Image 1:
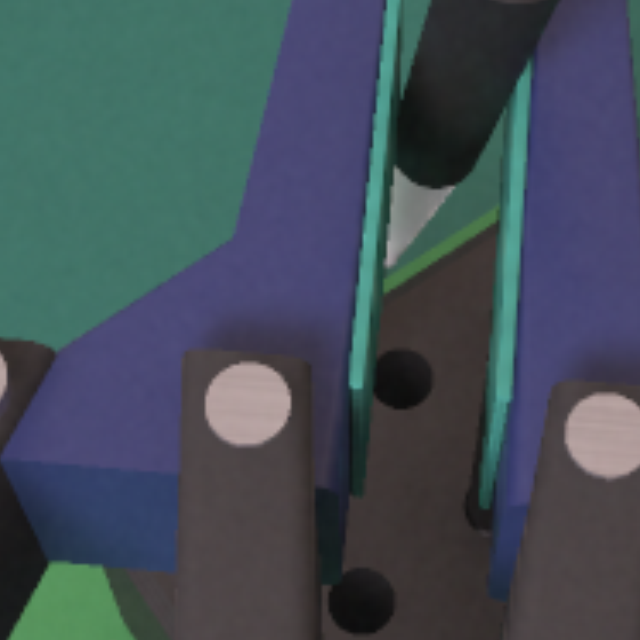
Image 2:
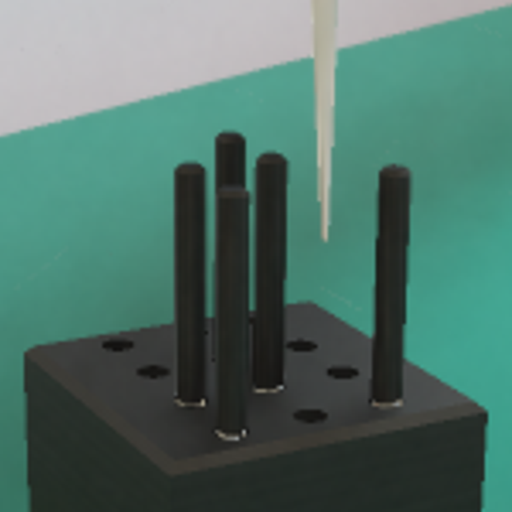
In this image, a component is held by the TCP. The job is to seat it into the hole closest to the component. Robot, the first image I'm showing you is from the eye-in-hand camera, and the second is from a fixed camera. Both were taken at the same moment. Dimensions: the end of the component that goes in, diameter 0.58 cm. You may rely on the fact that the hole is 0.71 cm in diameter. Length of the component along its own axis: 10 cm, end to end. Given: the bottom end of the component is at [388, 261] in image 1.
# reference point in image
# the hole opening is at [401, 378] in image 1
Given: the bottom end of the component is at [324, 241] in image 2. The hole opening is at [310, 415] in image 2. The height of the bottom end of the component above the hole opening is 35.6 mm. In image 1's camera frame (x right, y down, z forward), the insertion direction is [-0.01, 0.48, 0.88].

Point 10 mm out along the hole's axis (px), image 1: [403, 343]
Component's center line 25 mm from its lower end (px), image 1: [408, 213]
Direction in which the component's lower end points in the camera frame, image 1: [-0.06, 0.23, 0.97]
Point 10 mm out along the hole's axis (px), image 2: [311, 368]
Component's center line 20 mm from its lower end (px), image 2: [324, 136]
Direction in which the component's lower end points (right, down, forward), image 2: [0.00, 0.99, 0.13]
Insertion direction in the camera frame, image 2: [-0.03, 0.92, 0.39]
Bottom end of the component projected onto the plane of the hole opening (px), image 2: [320, 412]
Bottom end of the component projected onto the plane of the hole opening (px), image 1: [384, 397]
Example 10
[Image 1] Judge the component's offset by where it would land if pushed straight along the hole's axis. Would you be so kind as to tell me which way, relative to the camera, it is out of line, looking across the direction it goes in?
Toward the camera
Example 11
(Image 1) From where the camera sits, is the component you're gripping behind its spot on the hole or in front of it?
In front
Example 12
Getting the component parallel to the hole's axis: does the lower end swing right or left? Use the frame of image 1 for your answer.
Right
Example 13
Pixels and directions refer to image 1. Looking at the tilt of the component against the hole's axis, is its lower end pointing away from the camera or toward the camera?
Away
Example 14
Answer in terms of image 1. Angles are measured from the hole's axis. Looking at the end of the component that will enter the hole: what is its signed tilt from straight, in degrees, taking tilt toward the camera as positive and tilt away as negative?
-15°
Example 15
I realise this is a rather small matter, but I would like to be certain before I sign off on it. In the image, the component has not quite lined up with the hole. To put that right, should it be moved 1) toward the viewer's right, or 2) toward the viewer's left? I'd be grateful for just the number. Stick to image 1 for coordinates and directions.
1
